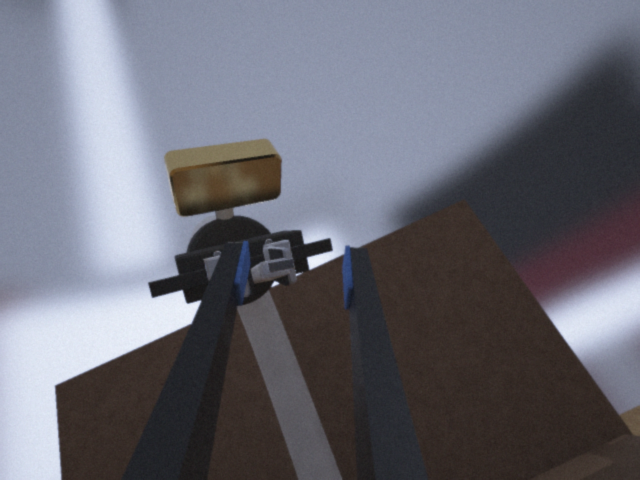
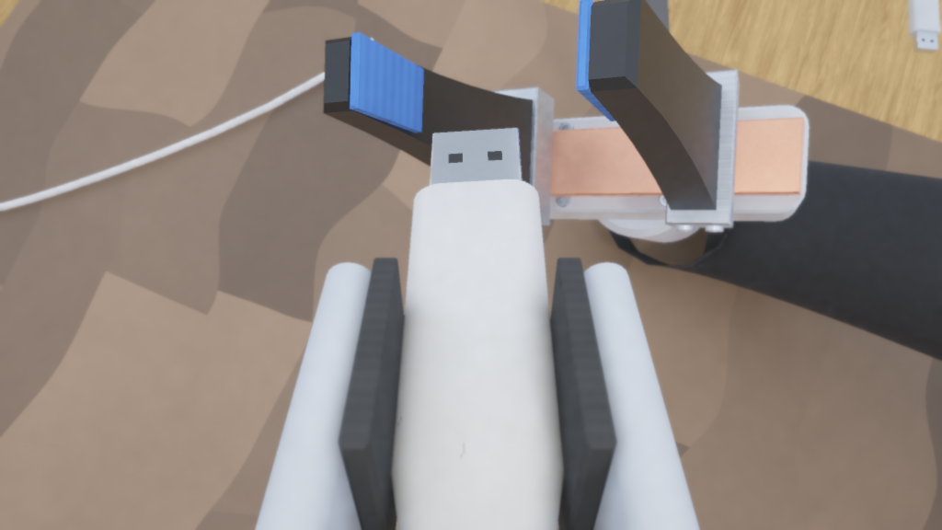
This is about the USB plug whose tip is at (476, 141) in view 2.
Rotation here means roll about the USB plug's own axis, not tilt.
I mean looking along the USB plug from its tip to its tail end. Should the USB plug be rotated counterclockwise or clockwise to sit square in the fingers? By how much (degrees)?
4° counterclockwise

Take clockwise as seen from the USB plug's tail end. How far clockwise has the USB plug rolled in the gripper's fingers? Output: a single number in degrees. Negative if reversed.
-4

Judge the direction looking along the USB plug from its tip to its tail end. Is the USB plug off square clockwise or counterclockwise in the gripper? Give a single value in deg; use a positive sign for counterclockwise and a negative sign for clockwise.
-4
